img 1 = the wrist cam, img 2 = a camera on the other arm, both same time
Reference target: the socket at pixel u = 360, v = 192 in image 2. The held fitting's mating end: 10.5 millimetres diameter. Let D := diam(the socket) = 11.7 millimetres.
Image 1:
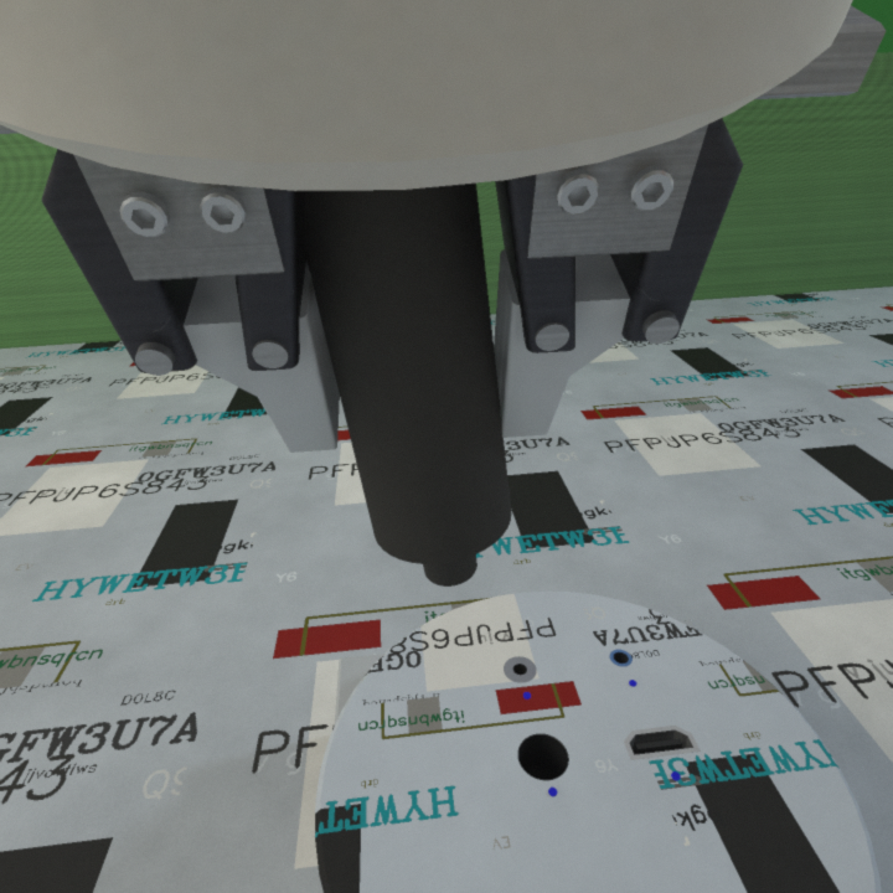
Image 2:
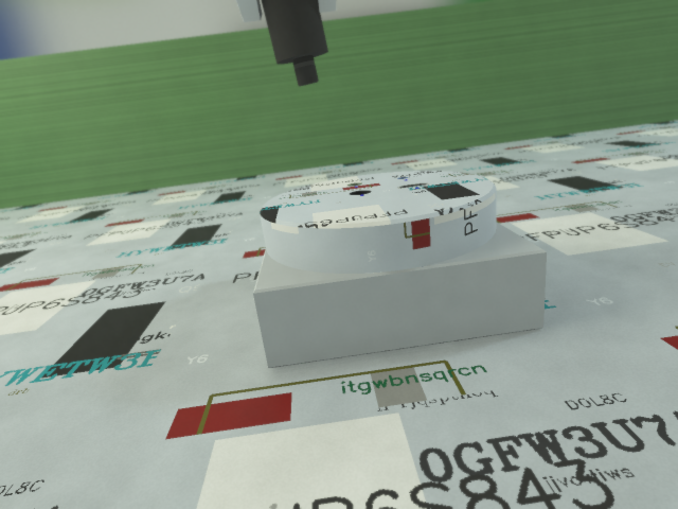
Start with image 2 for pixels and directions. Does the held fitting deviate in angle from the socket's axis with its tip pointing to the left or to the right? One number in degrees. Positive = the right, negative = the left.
6

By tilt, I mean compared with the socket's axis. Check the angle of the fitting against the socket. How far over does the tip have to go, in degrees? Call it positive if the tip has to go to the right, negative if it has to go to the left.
-6°

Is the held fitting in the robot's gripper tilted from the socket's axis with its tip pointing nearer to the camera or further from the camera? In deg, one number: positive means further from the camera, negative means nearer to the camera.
0

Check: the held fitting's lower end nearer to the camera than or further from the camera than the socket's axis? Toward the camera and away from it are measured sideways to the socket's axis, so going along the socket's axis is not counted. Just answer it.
further
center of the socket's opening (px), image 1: [543, 756]
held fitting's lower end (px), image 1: [451, 568]
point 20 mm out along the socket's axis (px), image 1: [546, 698]
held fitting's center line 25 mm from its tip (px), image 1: [431, 459]
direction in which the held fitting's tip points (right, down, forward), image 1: [0.14, 0.87, 0.48]
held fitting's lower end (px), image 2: [308, 84]
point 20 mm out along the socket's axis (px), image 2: [356, 154]
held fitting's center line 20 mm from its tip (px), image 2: [298, 40]
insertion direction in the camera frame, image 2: [0.12, 0.94, 0.33]
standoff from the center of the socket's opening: 56.7 mm
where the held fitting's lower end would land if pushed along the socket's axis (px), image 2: [323, 196]
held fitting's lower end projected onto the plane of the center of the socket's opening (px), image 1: [459, 754]

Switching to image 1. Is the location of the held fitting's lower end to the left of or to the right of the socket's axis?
left

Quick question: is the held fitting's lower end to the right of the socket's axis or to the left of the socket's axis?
left
